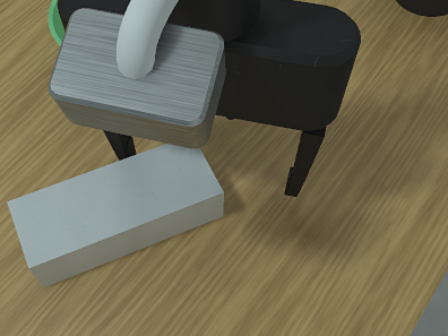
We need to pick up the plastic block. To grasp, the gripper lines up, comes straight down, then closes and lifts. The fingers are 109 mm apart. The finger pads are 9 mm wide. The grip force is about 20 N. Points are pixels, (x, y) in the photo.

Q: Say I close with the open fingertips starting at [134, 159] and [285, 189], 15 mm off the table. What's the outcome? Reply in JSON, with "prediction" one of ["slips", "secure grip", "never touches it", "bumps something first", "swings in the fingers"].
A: {"prediction": "slips"}
